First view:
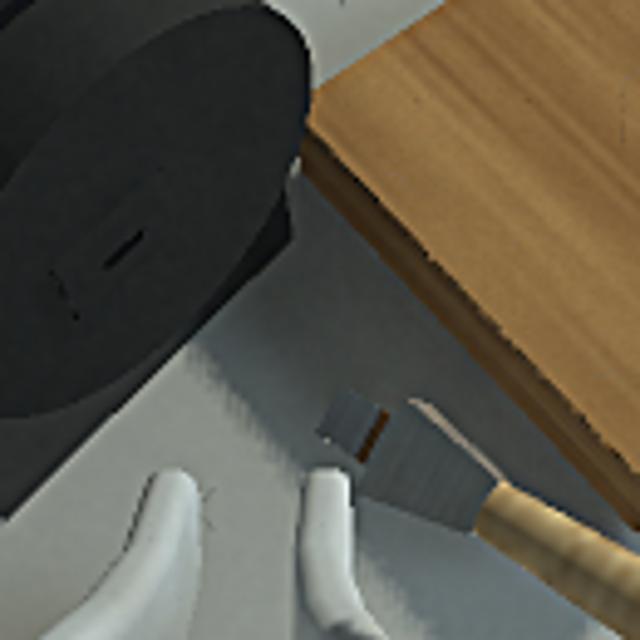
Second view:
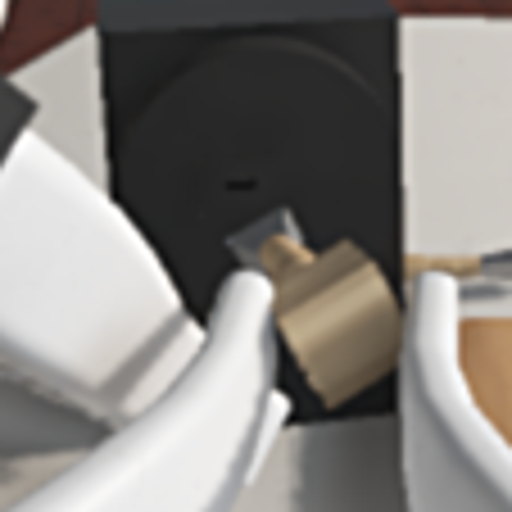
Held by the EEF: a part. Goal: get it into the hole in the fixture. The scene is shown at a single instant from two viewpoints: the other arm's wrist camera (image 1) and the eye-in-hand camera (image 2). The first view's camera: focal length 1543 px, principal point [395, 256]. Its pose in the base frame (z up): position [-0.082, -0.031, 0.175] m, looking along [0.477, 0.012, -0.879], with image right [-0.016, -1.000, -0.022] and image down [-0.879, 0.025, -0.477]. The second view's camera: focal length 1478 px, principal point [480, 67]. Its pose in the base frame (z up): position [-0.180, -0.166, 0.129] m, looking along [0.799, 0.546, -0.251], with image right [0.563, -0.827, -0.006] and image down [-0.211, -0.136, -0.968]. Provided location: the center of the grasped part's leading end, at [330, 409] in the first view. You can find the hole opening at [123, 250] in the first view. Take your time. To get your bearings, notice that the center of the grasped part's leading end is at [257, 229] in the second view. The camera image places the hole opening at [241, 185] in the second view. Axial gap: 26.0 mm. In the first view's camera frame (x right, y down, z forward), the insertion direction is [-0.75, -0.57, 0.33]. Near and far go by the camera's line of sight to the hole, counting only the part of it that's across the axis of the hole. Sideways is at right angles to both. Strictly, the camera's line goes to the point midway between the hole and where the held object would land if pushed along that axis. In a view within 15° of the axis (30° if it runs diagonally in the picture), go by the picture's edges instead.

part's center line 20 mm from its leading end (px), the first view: [521, 527]
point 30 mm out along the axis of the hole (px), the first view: [365, 447]
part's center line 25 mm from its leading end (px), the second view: [288, 264]
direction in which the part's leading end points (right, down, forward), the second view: [-0.30, -0.08, 0.95]
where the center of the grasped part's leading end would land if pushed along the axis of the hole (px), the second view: [241, 175]
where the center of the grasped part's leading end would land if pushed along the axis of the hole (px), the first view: [121, 240]
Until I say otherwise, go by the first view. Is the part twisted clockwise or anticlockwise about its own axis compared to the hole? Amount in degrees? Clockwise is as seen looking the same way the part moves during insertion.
Unclear from this view: somewhere between 3° clockwise and 35° anticlockwise. I'd look again from closer, or from another side.
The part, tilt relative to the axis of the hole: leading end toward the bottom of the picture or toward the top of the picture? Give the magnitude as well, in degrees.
6° down
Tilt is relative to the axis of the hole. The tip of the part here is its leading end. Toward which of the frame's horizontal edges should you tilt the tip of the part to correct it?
Toward the top edge
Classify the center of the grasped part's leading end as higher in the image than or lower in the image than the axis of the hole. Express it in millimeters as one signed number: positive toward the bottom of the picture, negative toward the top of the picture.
-1
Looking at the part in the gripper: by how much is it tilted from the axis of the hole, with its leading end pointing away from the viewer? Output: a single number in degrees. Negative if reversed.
8
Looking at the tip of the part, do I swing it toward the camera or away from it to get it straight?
Toward
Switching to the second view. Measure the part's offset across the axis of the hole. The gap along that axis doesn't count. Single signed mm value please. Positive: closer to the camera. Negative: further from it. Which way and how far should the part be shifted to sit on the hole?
-2
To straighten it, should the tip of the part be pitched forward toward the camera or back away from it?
The tip should be pitched forward toward the camera.
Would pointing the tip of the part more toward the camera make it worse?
No
